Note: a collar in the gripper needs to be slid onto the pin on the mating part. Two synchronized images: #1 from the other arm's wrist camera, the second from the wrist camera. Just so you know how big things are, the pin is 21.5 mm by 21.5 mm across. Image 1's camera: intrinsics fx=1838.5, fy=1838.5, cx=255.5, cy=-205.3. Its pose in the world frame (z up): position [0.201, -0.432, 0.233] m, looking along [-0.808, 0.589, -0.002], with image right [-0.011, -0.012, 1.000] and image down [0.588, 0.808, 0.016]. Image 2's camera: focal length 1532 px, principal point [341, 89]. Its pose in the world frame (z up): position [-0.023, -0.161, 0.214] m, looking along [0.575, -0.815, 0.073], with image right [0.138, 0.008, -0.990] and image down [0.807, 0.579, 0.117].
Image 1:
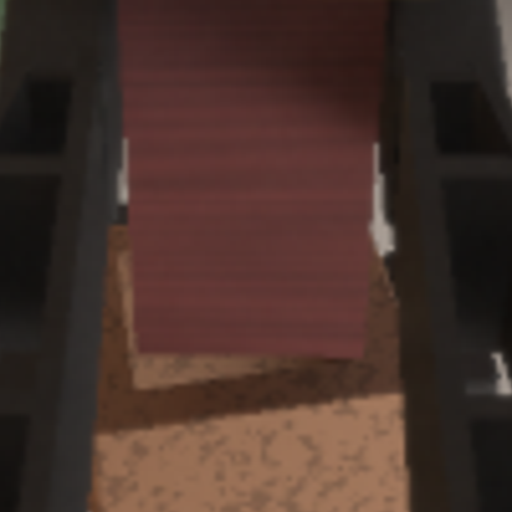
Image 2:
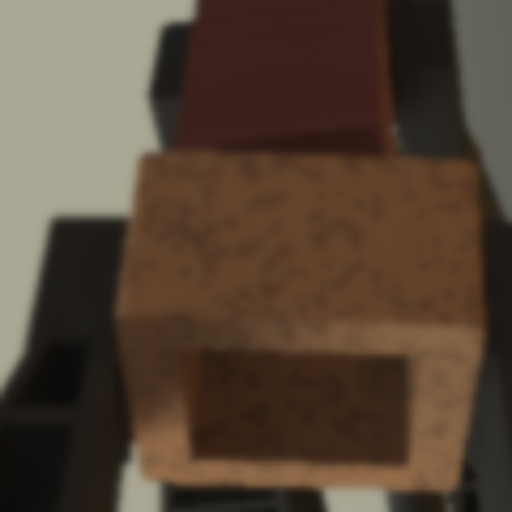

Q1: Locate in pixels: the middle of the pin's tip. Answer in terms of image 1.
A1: [250, 265]

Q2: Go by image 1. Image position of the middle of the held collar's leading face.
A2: [233, 303]

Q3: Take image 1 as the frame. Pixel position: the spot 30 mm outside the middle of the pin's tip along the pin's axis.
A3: [249, 447]

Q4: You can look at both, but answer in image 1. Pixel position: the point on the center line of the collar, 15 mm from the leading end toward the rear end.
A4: [241, 421]

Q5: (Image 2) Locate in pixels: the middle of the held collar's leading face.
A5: [306, 250]

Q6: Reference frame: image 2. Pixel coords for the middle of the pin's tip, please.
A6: [292, 215]

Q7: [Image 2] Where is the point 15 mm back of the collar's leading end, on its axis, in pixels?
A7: [300, 378]

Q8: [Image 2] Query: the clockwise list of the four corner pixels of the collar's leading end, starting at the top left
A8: [136, 147], [478, 158], [451, 337], [159, 328]

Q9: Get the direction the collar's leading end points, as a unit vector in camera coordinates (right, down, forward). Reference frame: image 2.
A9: [0.02, -0.76, 0.65]

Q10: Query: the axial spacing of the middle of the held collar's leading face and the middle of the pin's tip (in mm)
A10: 6.6 mm

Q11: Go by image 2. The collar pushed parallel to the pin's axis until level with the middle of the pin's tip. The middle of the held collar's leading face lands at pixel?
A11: [307, 209]

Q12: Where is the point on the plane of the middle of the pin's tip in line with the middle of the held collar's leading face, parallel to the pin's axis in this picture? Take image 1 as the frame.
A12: [233, 260]

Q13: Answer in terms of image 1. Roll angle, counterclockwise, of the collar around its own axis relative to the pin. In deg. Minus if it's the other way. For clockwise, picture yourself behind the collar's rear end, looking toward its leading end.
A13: -9

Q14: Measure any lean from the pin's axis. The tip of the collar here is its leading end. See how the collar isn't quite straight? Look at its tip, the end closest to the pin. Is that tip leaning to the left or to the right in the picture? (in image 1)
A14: Left

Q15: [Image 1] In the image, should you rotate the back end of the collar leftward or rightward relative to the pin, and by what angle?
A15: Leftward, 3°

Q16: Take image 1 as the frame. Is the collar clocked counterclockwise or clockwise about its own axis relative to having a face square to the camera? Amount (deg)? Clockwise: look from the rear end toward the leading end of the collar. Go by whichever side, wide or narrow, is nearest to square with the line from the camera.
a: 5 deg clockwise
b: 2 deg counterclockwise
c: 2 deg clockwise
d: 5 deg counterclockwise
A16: a

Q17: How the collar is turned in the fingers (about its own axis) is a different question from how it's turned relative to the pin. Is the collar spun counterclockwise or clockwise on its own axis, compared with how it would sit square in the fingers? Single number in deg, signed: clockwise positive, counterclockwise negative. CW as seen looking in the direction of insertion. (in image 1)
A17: 0

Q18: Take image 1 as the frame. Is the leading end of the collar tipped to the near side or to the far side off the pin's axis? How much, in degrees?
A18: Far side, 14 deg

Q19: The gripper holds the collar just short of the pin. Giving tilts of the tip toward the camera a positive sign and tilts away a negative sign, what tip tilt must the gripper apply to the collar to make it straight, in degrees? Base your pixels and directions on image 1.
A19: +14°

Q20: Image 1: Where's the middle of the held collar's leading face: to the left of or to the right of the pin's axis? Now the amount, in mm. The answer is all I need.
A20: Left, 1.7 mm
